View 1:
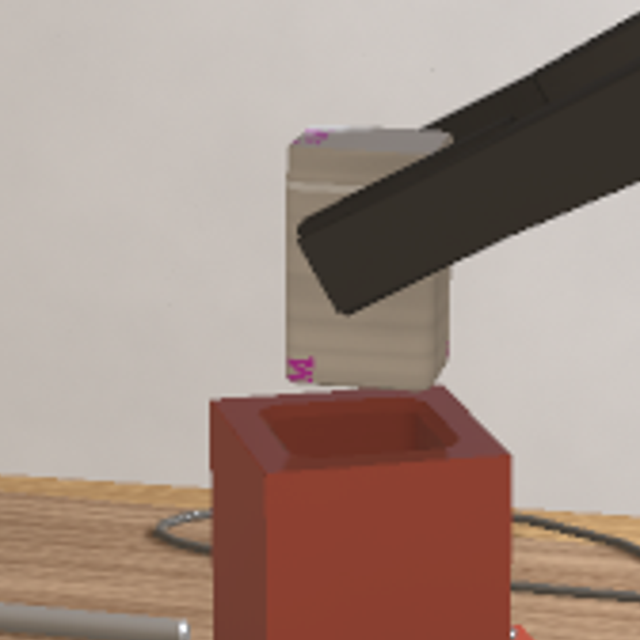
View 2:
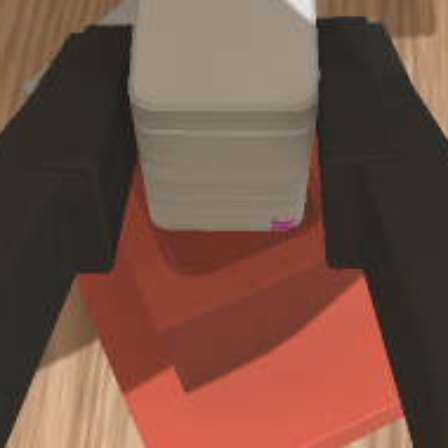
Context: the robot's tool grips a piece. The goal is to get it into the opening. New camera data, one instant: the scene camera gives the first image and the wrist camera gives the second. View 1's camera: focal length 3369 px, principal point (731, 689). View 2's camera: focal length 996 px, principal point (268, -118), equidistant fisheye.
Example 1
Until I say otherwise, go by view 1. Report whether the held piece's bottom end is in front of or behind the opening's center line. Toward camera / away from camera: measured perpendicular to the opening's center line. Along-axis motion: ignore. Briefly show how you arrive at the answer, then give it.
View 1: tip at (367, 371), opening at (358, 426)
View 2: tip at (226, 164), opening at (222, 182)
Let g be the gap along the axis, d the offset away from view 1's camera, and s the offset to the right in view 1
s ≈ 1.7 mm
In view 1 it looks 9.7 mm out along the axis: 0.95 g + 0.31 d = 9.7
In view 2 it looks 1.2 mm across the axis (right is positive): 1.0 d = 1.2
Solving: g = 9.8 mm, d = 1.2 mm
Answer: behind
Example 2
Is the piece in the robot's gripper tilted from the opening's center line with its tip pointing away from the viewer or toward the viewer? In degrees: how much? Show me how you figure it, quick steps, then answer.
If it were straight, the piece would be seen about 73° from end-on
It's seen about 77° from end-on
Its tail end leans 77 - 73 = 4° away from the viewer, so its tip points toward the viewer
Answer: toward, 4 degrees
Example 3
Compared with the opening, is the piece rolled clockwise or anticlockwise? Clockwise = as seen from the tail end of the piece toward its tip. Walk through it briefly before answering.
Across its tip, its midline runs from (298, 367) to (437, 376)
Matched to the opening, that would run from (299, 374) to (435, 369)
So it's rolled about 24° clockwise
Answer: clockwise
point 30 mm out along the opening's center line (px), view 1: (357, 262)
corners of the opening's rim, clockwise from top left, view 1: (264, 408), (412, 398), (454, 444), (300, 455)
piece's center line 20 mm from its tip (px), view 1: (369, 260)
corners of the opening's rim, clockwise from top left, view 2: (127, 150), (259, 97), (323, 212), (182, 273)
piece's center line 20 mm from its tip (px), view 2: (225, 106)
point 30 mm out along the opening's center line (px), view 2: (208, 97)
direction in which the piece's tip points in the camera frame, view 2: [-0.03, 0.69, 0.72]
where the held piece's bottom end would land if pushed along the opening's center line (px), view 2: (230, 189)
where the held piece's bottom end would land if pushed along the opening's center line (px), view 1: (367, 424)
